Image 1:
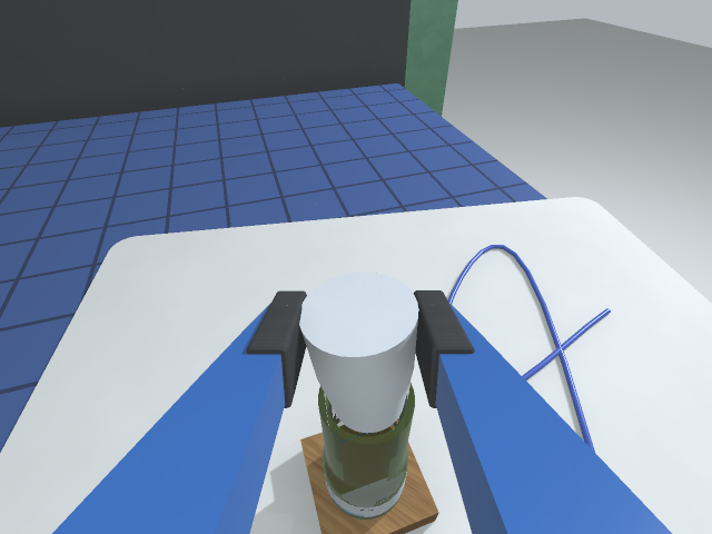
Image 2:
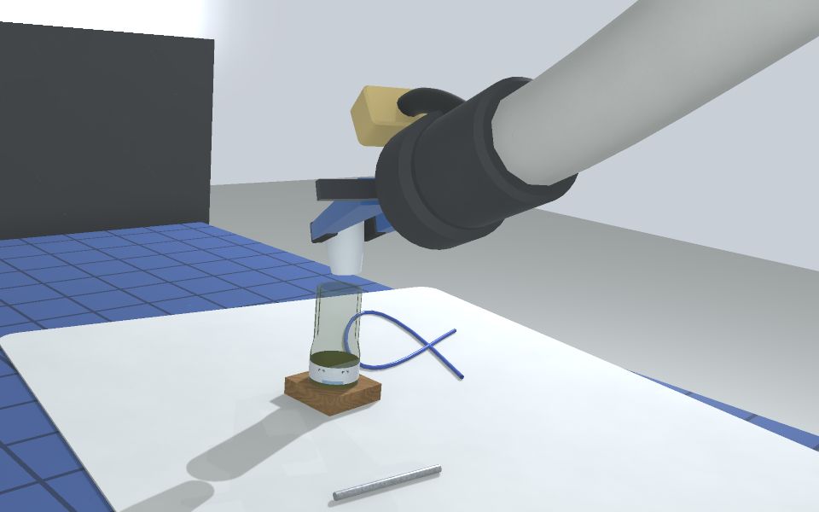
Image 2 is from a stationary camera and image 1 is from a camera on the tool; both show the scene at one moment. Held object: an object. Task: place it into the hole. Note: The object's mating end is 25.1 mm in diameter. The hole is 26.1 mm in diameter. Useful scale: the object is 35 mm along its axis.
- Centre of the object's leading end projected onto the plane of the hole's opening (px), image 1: (368, 420)
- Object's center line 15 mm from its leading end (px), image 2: (345, 249)
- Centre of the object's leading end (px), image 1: (368, 399)
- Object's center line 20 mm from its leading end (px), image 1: (363, 353)
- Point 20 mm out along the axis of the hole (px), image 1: (367, 359)

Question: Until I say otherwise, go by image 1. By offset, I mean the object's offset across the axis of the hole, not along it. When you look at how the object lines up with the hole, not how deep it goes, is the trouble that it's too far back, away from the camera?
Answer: No

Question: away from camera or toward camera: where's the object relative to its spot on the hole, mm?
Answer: toward camera, 8 mm
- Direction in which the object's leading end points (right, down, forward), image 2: [0.02, 0.98, 0.20]
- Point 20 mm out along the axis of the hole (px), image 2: (341, 258)

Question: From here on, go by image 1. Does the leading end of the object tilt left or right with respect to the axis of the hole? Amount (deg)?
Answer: 5 degrees right

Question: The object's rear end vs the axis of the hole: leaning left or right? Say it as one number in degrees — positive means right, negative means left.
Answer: -5
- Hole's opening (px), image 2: (339, 287)

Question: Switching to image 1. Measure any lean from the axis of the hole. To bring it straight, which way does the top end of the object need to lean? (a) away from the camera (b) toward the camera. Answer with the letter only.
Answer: b
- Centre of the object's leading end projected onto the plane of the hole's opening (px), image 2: (345, 290)
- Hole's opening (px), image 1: (366, 395)
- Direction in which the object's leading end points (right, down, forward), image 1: [0.09, 0.79, 0.61]
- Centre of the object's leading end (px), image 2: (346, 272)

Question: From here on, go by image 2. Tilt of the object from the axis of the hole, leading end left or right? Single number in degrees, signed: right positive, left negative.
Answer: 6

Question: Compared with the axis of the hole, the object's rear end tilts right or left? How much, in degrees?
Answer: 6 degrees left
